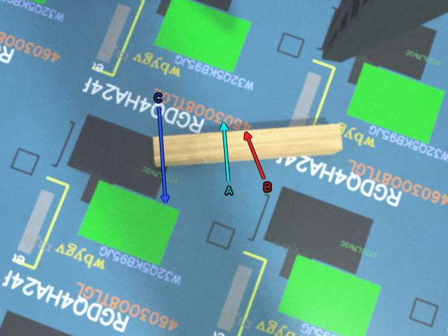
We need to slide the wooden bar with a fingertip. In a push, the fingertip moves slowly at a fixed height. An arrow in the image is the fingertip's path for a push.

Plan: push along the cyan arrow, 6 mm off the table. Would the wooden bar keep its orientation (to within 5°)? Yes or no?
No
